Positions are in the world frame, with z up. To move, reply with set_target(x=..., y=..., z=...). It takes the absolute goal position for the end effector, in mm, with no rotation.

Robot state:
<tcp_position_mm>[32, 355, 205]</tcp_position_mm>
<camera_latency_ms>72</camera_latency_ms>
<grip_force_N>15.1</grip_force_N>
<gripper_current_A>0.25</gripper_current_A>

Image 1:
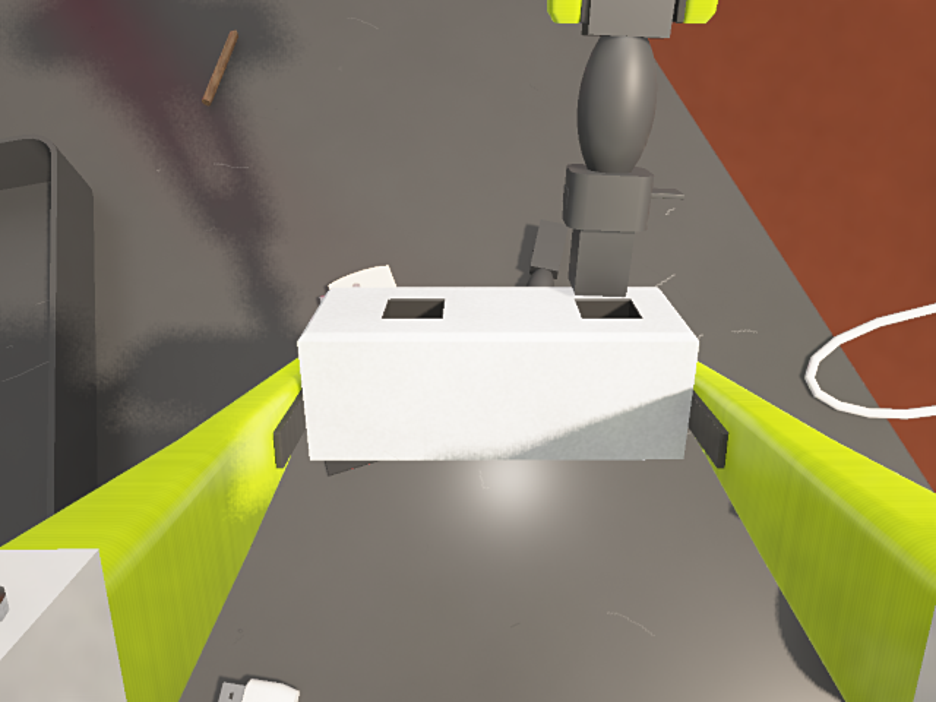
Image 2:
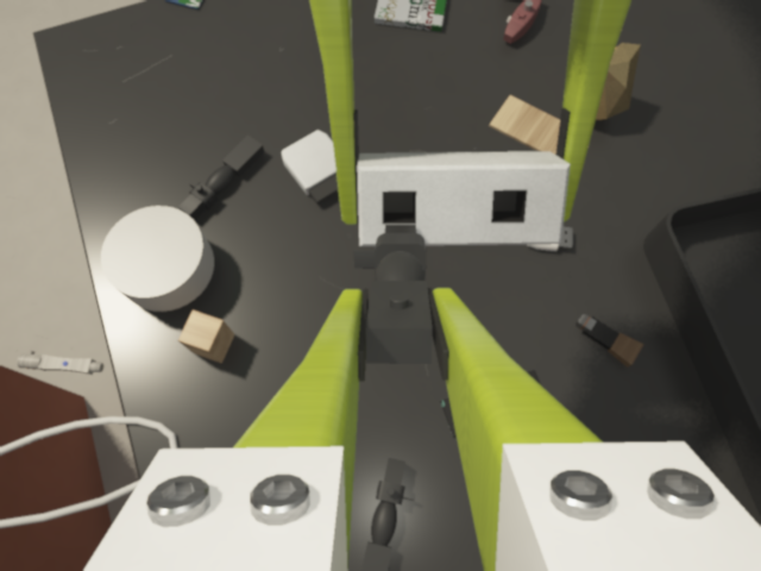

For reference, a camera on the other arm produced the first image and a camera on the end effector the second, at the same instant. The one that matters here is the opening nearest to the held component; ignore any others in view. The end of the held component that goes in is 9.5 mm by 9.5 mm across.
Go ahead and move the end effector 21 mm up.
set_target(x=32, y=355, z=226)
